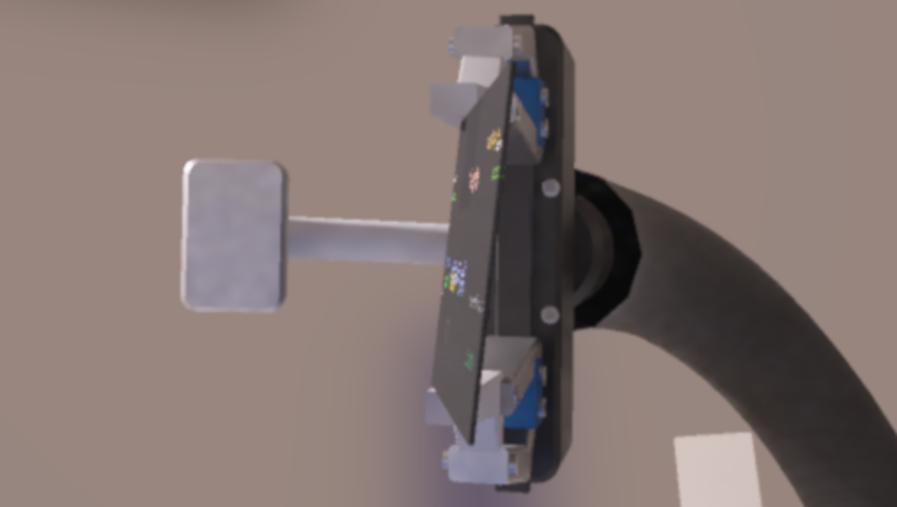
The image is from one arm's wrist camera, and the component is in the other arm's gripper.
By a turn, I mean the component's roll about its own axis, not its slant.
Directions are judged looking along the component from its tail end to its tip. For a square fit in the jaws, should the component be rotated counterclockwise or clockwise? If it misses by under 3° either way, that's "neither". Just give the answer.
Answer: clockwise
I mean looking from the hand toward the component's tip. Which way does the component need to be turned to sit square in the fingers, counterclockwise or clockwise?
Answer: clockwise
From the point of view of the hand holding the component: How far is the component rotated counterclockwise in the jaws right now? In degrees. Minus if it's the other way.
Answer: 6
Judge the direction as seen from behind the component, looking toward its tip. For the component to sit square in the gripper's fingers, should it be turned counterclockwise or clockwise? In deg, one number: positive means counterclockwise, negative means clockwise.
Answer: -6
